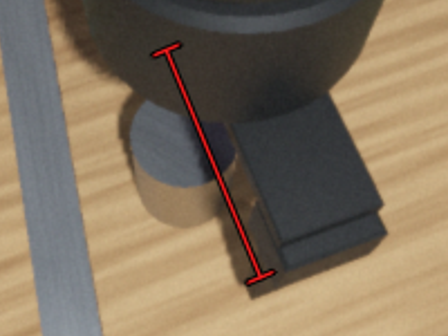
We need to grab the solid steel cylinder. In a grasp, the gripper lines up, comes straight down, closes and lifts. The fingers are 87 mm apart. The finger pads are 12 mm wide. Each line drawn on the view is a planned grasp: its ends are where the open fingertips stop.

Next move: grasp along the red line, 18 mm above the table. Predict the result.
It's held firmly, and lifts cleanly.
